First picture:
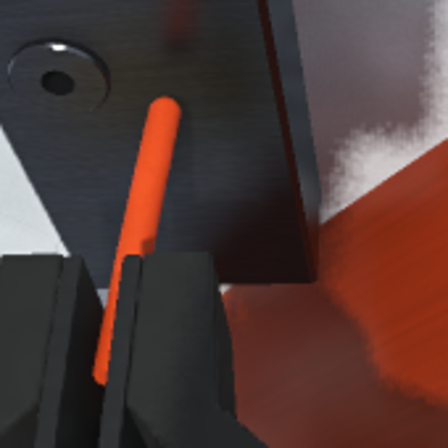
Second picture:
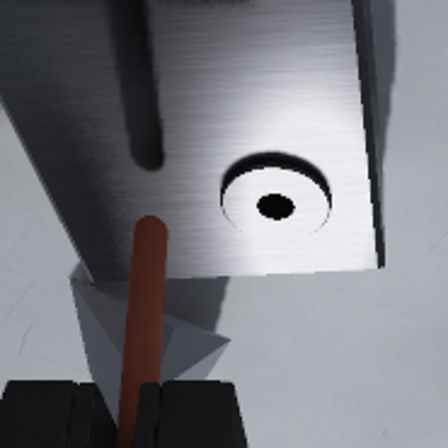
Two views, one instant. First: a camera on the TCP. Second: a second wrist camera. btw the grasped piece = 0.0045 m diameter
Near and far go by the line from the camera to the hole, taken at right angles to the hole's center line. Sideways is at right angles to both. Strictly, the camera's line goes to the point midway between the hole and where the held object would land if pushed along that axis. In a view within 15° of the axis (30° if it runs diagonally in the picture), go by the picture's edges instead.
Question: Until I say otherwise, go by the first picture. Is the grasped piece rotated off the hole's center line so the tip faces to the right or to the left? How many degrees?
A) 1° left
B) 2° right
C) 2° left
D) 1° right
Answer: B

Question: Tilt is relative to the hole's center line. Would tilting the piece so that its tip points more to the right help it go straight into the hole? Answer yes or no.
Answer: no

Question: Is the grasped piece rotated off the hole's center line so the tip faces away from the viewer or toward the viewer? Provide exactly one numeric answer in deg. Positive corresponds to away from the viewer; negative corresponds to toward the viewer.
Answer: -1

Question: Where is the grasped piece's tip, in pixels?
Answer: (167, 101)

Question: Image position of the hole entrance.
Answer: (57, 83)

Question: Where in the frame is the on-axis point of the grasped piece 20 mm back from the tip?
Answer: (141, 219)

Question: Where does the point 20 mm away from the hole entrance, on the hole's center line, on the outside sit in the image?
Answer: (29, 196)

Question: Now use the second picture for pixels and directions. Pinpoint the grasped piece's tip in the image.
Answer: (151, 220)

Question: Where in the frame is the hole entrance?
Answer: (275, 206)

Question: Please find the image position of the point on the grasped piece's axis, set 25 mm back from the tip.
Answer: (140, 375)

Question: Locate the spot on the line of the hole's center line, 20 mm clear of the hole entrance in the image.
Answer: (270, 325)

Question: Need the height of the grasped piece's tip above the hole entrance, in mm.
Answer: 3.1 mm

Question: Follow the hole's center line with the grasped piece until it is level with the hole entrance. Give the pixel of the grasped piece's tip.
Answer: (154, 202)

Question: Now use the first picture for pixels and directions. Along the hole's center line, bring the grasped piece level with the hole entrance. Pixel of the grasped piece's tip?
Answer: (170, 84)
